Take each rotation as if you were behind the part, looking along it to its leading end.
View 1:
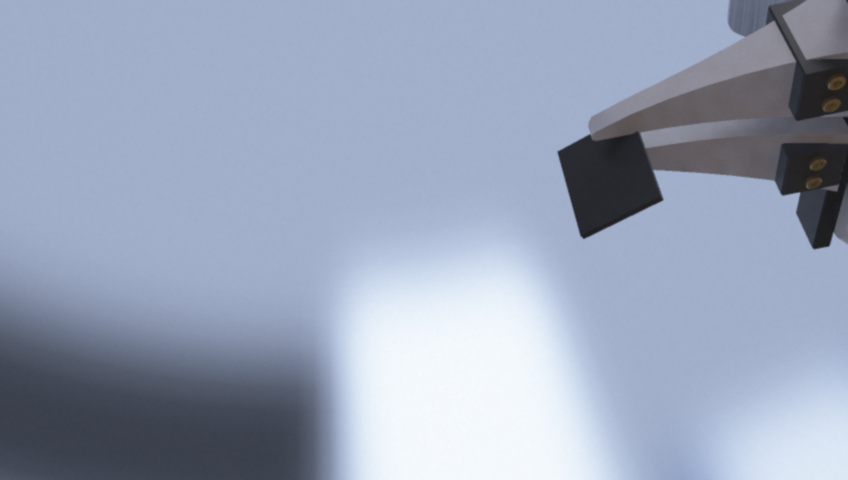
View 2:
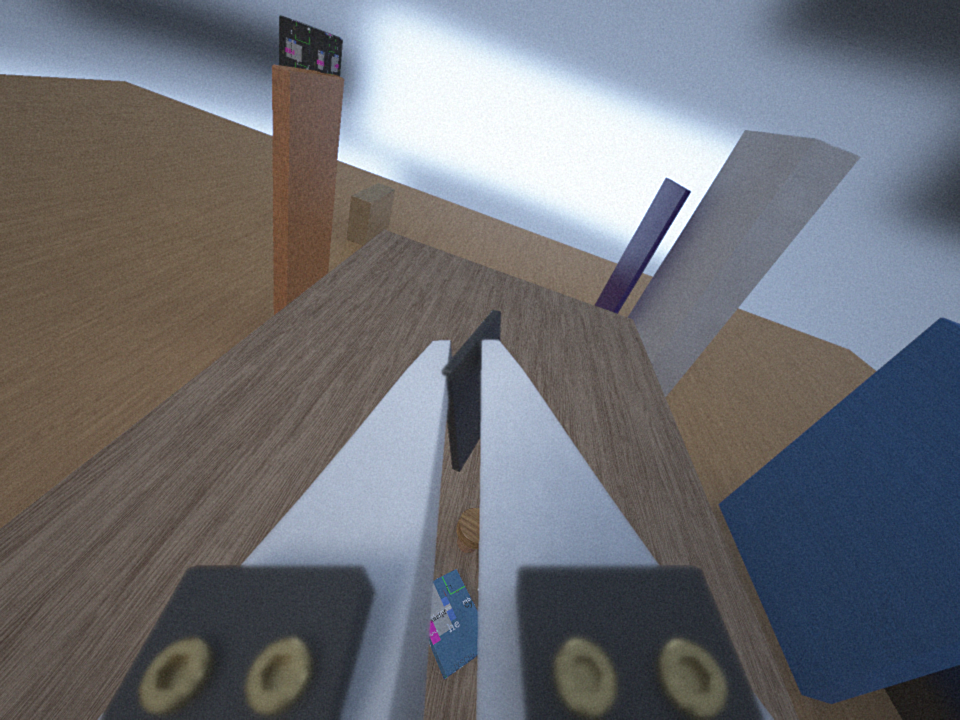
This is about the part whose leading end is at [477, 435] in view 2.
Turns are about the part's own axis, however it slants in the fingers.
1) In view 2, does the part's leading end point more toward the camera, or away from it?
away

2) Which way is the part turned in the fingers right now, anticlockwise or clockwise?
clockwise

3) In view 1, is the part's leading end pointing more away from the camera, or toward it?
toward

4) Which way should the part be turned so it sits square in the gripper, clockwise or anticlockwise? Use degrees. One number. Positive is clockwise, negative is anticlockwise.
-25
